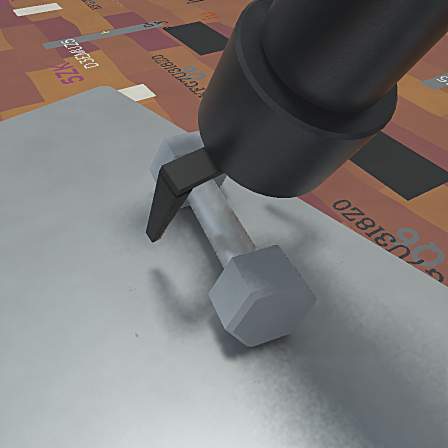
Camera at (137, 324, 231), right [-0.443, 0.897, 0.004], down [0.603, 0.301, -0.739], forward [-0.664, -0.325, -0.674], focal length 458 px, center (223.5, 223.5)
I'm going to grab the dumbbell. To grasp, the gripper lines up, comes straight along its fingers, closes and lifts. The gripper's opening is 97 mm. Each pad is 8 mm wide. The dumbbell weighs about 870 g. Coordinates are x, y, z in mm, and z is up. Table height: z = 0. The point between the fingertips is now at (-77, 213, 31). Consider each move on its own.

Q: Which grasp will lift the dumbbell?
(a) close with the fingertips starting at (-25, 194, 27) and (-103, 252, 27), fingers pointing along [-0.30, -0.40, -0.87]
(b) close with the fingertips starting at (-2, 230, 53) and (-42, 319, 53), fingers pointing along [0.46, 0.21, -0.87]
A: (a)

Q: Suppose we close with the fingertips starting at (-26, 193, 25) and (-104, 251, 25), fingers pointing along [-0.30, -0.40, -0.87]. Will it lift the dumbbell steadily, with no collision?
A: Yes
